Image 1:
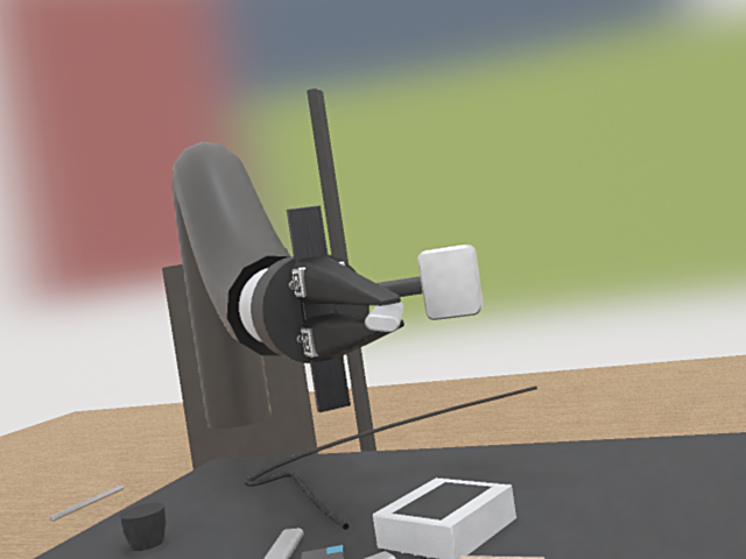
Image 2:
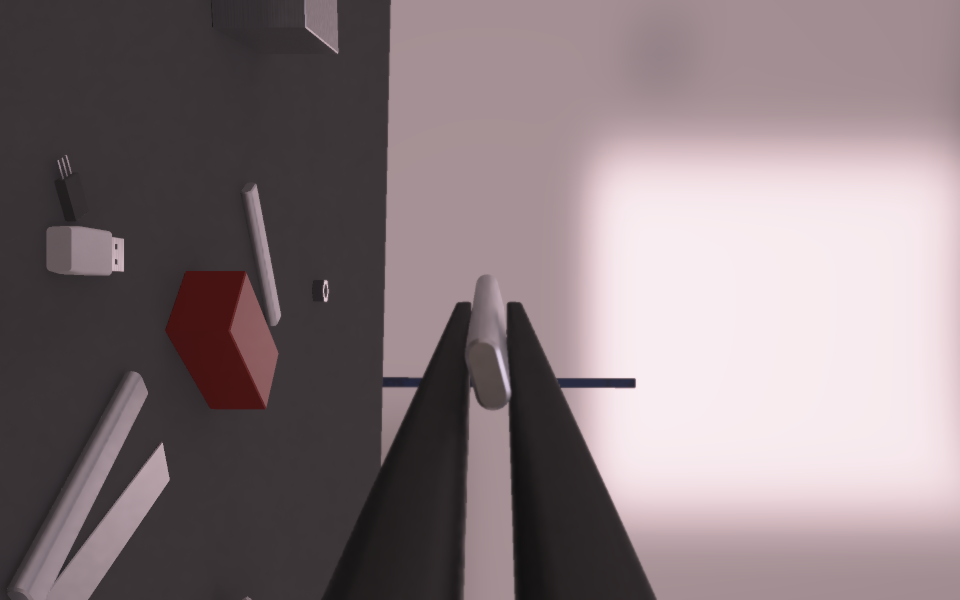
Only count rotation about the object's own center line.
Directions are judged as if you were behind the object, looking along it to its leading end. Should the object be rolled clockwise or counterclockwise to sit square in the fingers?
Clockwise
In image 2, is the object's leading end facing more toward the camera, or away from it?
Away
